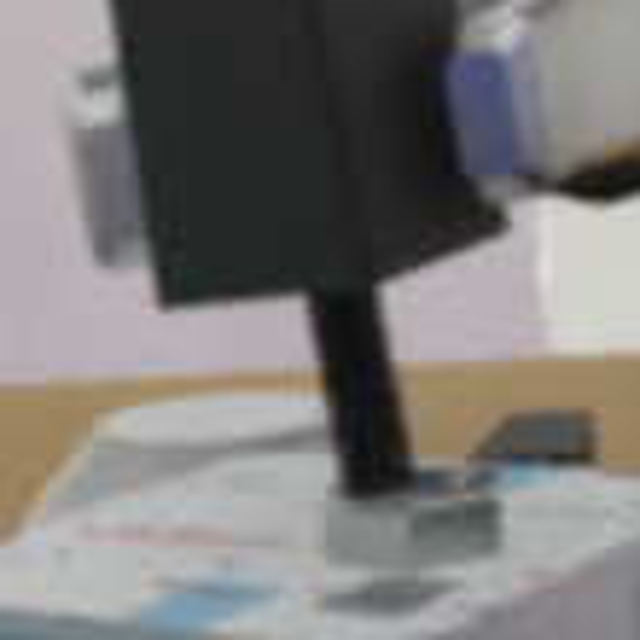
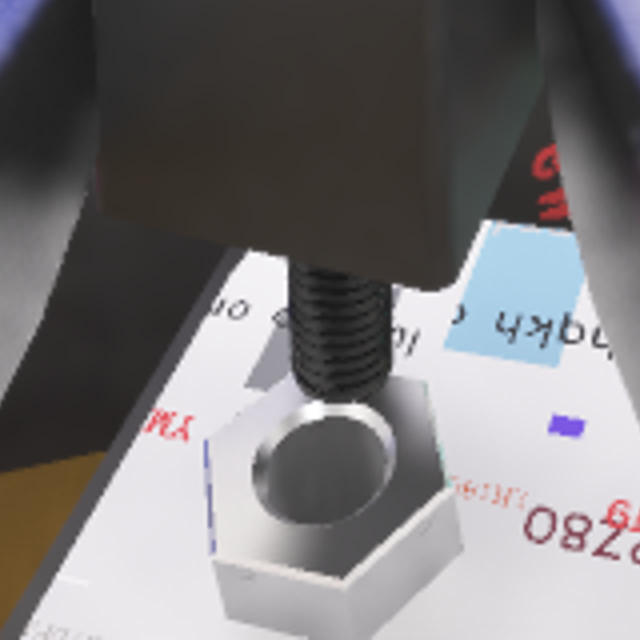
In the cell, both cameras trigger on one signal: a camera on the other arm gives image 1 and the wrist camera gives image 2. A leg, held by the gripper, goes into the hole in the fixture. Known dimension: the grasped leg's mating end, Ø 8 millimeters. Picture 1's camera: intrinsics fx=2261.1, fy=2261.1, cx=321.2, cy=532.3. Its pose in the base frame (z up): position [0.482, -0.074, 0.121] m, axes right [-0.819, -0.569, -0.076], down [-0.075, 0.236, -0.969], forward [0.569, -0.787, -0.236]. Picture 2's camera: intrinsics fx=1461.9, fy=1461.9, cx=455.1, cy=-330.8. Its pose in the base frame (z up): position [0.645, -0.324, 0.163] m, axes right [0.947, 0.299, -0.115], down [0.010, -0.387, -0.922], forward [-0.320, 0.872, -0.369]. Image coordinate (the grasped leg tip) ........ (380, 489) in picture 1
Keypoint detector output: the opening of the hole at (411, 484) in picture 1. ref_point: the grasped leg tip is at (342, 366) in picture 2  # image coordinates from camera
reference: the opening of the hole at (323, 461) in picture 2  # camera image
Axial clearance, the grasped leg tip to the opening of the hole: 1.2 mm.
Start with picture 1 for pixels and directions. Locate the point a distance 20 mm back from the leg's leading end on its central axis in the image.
(339, 285)

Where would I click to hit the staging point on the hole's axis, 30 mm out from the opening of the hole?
(390, 179)

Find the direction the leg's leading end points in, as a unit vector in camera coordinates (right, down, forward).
[0.20, 0.95, 0.23]

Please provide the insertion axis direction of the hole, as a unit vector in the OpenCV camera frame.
[0.08, 0.97, 0.24]

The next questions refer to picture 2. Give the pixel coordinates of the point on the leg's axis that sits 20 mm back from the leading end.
(336, 150)

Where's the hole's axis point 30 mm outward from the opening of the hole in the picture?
(255, 128)

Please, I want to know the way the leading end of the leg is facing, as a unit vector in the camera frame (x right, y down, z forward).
[0.00, 0.94, 0.33]

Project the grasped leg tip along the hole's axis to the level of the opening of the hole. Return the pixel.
(345, 378)

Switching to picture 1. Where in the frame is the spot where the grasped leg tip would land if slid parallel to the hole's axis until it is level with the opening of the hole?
(381, 501)

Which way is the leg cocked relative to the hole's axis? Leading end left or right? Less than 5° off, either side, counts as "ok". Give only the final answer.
right

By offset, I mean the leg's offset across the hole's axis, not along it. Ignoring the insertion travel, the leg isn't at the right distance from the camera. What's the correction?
Move it farther from the camera.

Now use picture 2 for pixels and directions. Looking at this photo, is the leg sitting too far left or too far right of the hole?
It's sitting too far right.
